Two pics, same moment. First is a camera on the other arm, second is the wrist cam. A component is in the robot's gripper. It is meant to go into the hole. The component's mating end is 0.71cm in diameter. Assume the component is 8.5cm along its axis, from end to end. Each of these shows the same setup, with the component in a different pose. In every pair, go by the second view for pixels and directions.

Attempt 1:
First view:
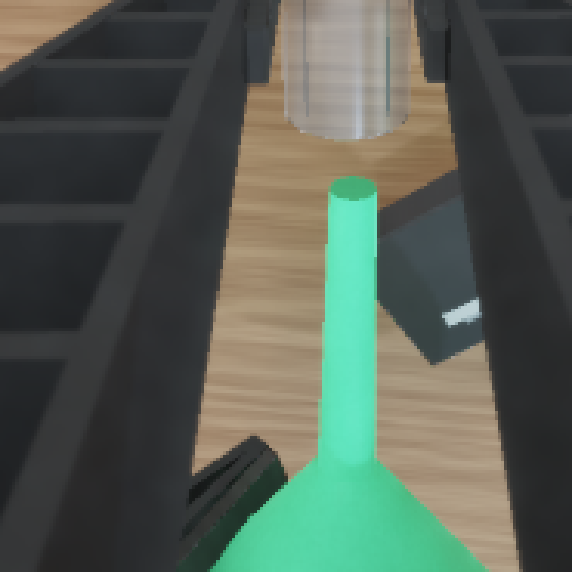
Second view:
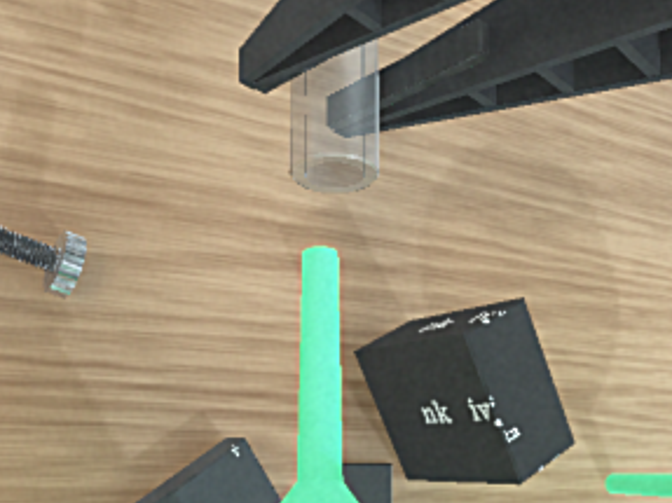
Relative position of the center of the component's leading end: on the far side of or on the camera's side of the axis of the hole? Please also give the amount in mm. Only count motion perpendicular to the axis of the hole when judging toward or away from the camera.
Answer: Far side, 3.0 mm
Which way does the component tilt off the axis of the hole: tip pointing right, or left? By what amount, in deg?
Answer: 0°
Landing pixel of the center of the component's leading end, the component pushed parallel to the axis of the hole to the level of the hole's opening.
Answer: (320, 184)

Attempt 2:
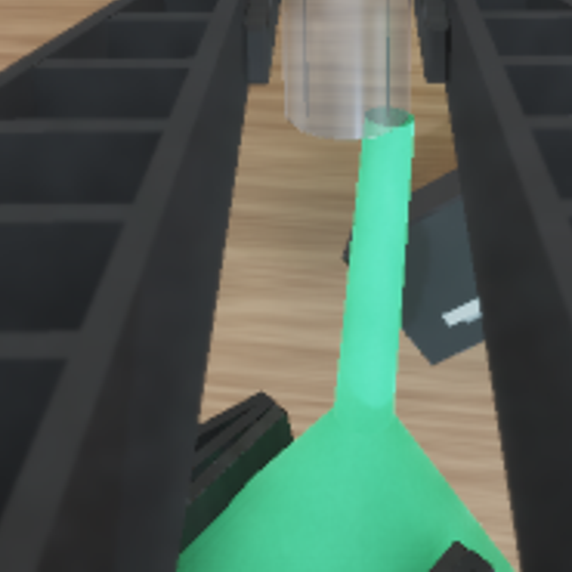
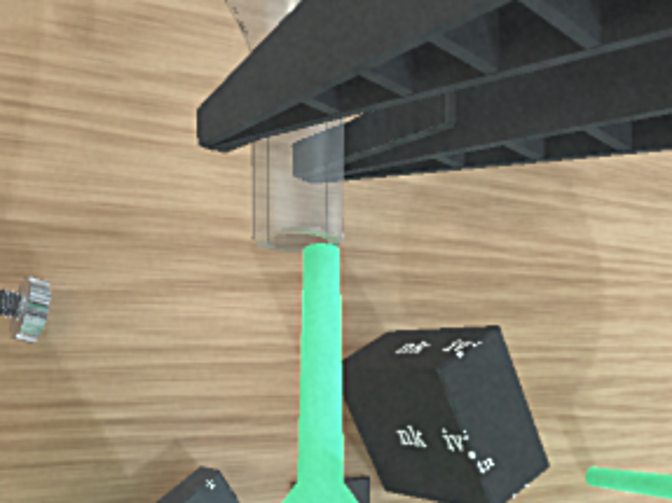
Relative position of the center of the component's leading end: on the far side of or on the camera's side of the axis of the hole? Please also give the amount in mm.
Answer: Far side, 3.1 mm
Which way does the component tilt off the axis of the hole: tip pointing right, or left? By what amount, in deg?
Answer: Right, 1°
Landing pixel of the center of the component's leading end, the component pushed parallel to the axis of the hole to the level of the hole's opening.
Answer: (321, 247)

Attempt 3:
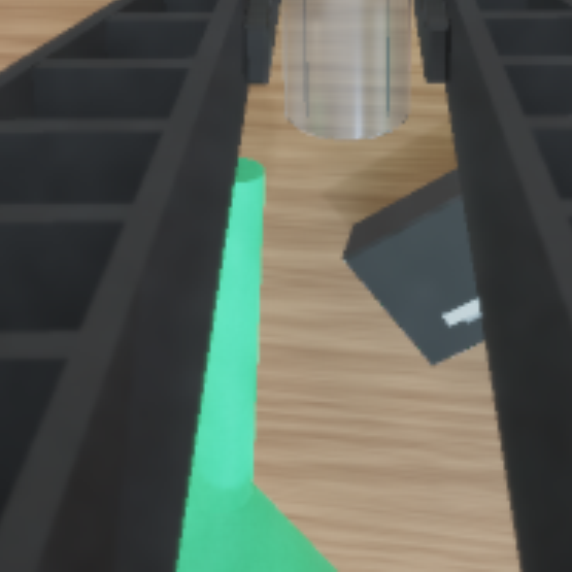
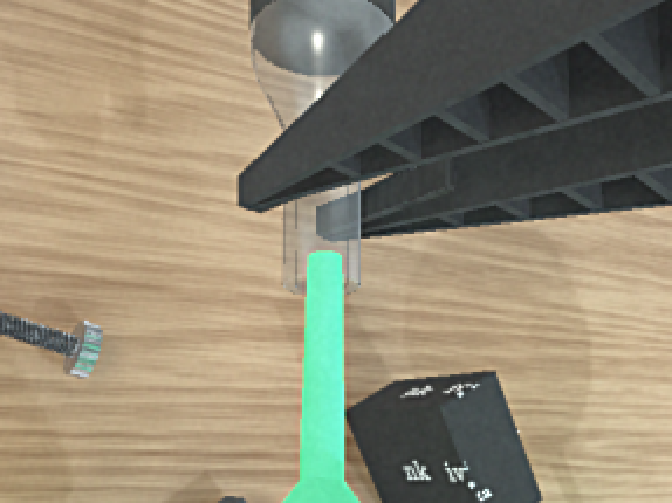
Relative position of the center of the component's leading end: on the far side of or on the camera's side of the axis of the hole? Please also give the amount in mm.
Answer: Camera's side, 16.4 mm
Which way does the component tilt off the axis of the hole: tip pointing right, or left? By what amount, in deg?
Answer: 0°
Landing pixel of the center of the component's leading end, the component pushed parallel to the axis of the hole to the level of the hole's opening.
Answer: (324, 256)

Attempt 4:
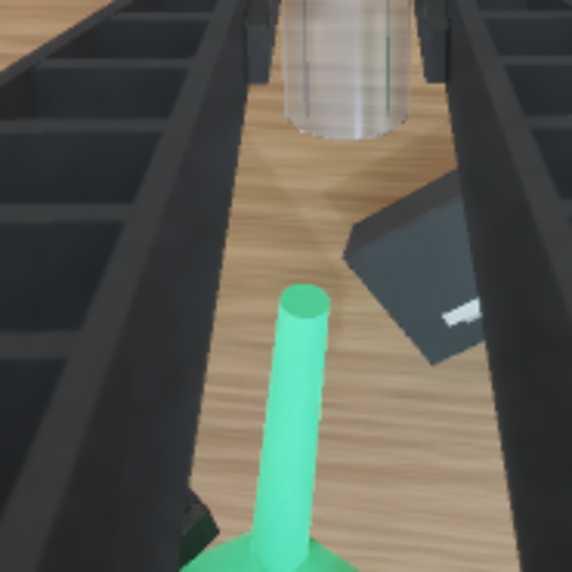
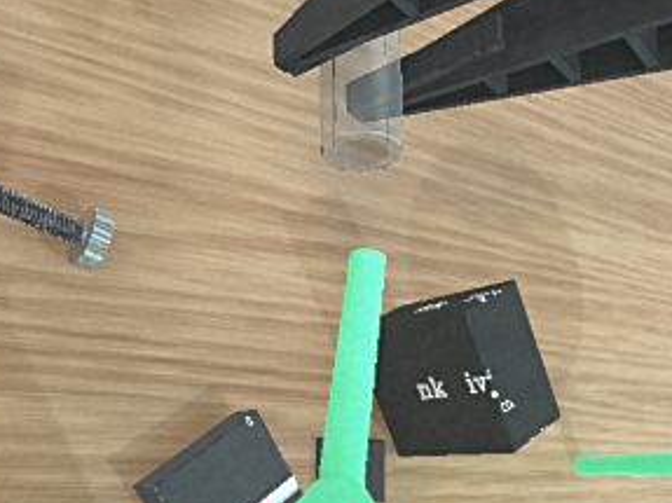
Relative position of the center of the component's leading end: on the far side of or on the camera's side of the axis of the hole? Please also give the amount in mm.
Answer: Camera's side, 6.5 mm
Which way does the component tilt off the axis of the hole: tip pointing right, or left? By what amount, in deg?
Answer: Right, 8°
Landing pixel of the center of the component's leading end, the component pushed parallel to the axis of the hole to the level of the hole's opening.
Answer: (365, 134)

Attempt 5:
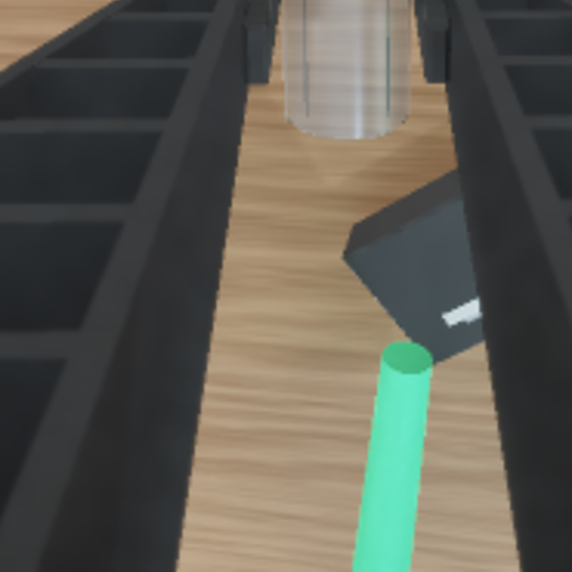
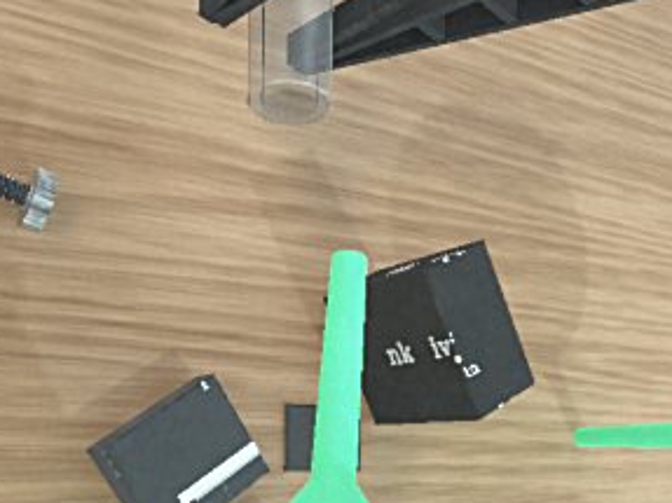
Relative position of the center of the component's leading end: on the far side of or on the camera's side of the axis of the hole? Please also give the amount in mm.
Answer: Camera's side, 0.4 mm
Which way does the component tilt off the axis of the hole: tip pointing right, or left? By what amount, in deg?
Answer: Right, 4°
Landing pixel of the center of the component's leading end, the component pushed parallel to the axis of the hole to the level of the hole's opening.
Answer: (349, 105)

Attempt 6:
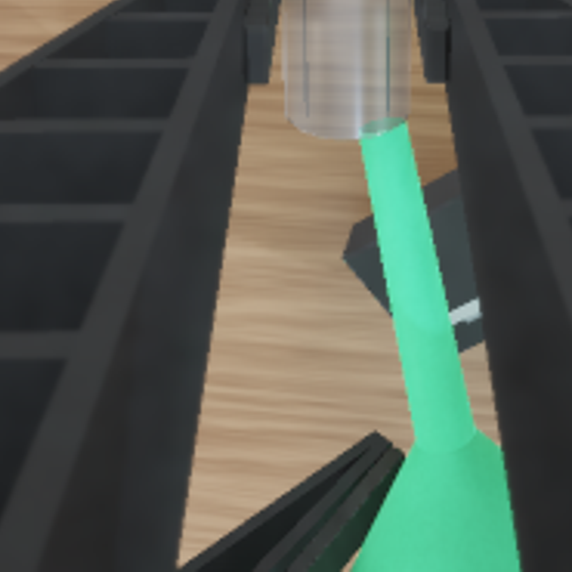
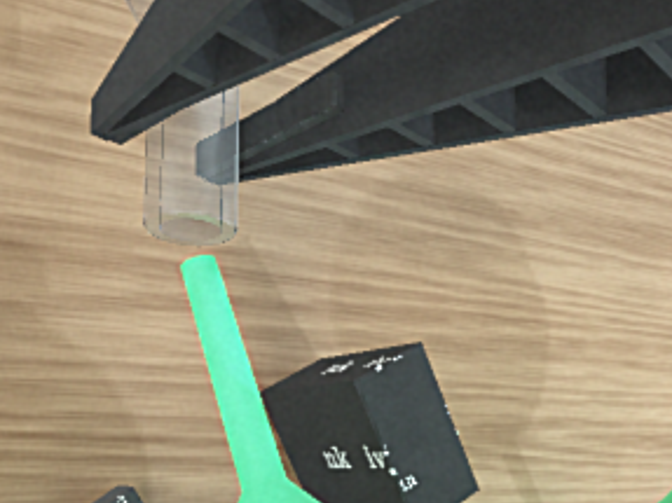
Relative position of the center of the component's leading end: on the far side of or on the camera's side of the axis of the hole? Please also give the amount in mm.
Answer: Far side, 5.0 mm
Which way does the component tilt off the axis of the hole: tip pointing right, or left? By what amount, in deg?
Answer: Left, 17°
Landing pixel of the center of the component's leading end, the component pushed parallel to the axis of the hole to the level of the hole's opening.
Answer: (198, 242)
